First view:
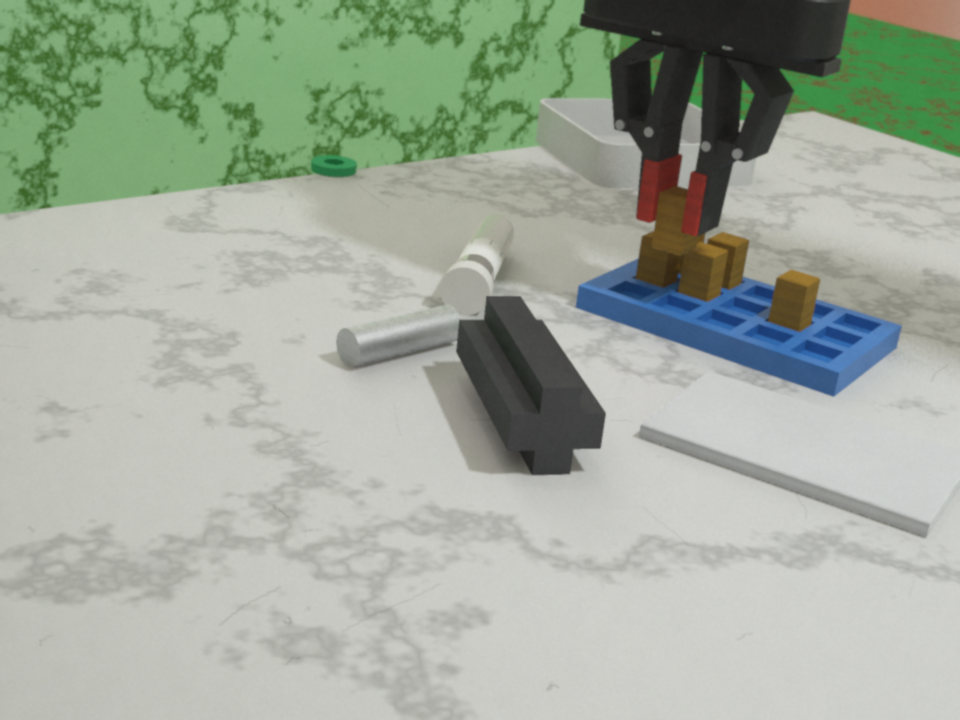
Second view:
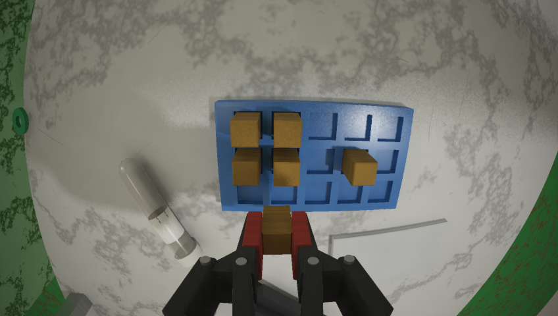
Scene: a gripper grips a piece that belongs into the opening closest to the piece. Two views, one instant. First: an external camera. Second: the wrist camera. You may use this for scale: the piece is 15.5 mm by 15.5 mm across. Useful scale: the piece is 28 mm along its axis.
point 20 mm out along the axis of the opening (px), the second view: [285, 208]
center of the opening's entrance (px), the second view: [284, 193]
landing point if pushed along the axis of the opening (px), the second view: [276, 194]
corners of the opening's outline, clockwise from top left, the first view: [650, 303], [668, 294], [701, 305], [684, 315]
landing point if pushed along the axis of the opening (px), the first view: [664, 301]
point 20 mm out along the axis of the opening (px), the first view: [682, 265]
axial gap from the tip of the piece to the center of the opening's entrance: 27.1 mm
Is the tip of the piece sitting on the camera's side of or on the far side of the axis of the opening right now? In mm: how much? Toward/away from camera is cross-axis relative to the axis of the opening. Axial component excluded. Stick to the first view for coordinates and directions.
far side, 1.2 mm
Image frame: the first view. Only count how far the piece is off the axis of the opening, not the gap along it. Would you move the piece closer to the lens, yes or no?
Yes
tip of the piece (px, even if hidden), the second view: [276, 215]
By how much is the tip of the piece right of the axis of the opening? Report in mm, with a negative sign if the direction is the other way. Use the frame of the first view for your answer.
-5.4
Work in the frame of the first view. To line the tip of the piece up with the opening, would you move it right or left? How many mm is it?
right, 5.4 mm
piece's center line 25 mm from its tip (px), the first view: [681, 197]
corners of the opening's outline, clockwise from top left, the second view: [271, 181], [297, 181], [296, 204], [271, 204]
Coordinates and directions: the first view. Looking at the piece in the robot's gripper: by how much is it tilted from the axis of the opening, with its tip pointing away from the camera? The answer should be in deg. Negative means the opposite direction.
0
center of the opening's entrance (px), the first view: [676, 304]
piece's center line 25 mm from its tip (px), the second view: [277, 241]
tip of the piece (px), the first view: [673, 248]
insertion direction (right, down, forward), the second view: [-0.02, -0.34, 0.94]
